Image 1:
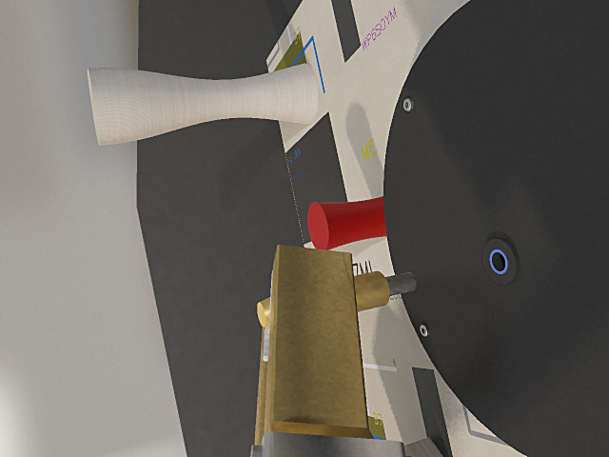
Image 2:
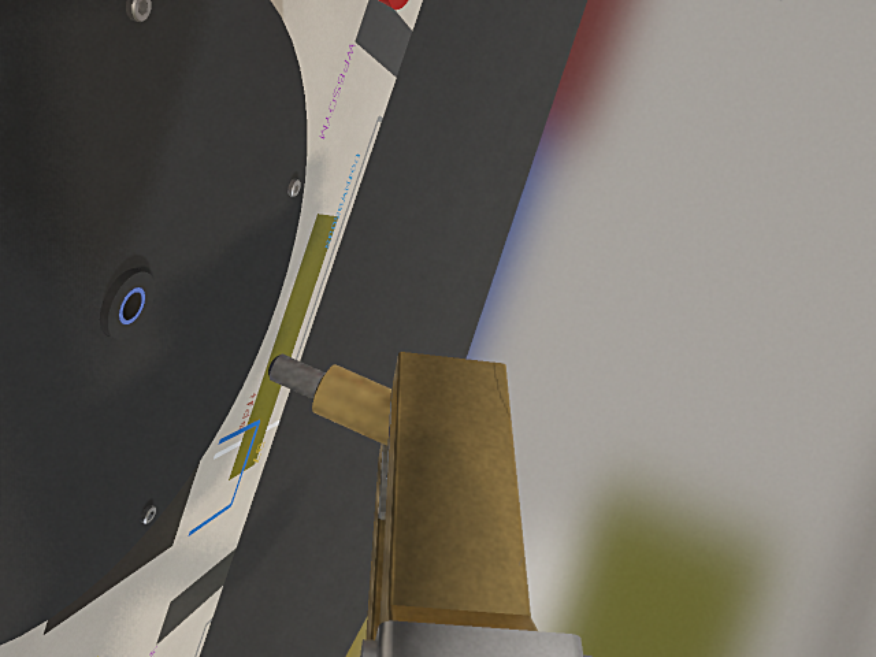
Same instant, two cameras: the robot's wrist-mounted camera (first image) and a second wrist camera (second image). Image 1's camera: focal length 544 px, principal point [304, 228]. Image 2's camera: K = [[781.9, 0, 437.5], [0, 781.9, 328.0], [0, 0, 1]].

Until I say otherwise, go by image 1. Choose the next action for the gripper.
It's lined up and straight, so push it straight in.
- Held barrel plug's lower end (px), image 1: [413, 280]
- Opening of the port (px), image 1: [498, 261]
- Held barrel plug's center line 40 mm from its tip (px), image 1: [283, 309]
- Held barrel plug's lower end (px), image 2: [273, 365]
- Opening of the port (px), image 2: [132, 306]
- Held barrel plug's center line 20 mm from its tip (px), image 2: [368, 407]
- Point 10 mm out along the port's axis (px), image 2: [176, 324]
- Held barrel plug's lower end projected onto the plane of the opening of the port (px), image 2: [131, 306]
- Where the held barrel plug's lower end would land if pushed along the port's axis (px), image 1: [498, 262]
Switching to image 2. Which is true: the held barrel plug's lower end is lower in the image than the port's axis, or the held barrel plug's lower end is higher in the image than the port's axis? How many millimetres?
0.0 mm
